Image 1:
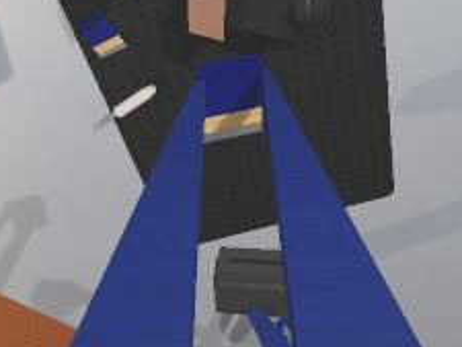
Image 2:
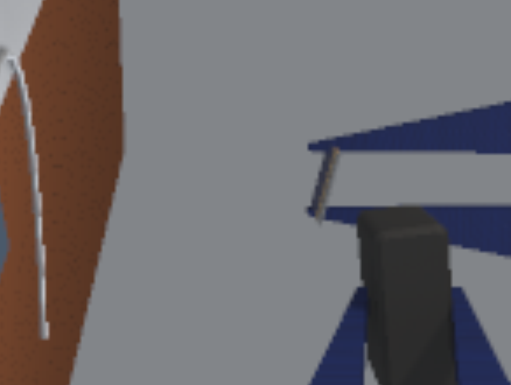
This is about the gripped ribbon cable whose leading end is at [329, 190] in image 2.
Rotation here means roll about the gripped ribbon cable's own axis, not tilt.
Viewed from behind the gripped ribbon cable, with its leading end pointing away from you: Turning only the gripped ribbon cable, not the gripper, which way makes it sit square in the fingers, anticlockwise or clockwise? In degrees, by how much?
Clockwise, 14°
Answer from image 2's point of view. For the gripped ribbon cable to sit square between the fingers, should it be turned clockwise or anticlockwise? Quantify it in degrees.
Anticlockwise, 14°
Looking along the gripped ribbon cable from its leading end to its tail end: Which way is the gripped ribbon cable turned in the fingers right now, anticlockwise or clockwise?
Clockwise
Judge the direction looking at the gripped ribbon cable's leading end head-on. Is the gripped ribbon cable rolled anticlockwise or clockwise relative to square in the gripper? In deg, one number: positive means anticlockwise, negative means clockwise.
-14
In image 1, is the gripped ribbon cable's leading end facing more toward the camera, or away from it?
Away
